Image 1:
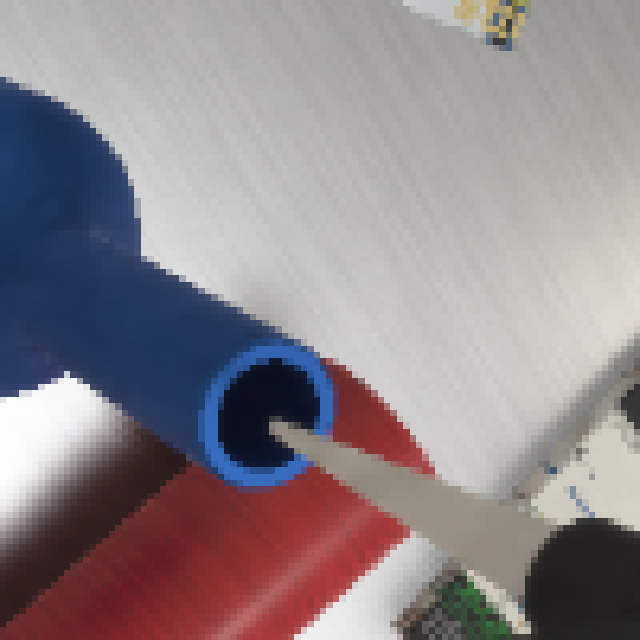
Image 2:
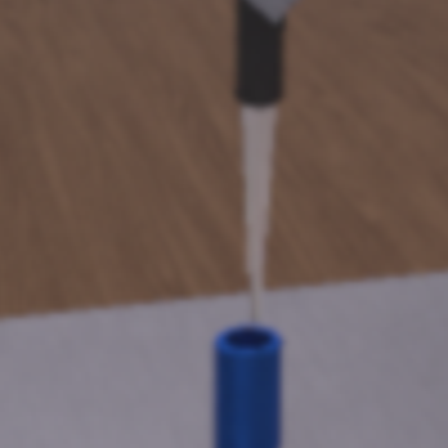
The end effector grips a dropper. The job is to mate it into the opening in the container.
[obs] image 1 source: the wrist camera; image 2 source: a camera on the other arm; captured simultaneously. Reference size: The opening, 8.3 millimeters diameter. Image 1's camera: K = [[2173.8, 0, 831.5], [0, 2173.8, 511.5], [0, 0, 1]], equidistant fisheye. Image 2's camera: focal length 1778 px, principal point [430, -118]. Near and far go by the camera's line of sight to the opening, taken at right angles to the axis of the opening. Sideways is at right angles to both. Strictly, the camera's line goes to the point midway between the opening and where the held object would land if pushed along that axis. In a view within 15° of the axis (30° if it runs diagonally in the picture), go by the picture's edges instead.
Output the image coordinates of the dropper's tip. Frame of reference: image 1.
[275, 427]
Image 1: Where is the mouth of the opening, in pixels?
[268, 415]
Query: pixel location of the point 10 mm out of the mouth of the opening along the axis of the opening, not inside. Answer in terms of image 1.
[334, 456]
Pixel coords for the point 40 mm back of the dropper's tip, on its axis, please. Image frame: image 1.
[592, 590]
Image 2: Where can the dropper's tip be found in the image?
[255, 321]
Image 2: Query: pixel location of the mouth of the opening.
[248, 338]
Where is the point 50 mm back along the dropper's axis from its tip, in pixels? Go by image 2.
[260, 30]
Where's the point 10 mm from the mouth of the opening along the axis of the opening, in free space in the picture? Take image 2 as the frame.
[249, 281]
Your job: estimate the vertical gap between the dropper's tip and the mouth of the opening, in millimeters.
3.4 mm
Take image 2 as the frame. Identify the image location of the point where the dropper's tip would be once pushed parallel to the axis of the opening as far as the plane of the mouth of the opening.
[254, 340]
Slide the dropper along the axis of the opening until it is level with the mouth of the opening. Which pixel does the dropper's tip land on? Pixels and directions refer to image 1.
[253, 413]
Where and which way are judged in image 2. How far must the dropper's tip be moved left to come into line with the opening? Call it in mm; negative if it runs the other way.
+1.0
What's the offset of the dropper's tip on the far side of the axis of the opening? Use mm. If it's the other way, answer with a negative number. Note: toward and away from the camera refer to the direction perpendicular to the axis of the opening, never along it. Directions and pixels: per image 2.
-0.7
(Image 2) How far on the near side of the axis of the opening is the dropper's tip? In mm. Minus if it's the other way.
+0.7
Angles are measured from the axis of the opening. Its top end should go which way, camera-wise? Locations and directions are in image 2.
Away from the camera.
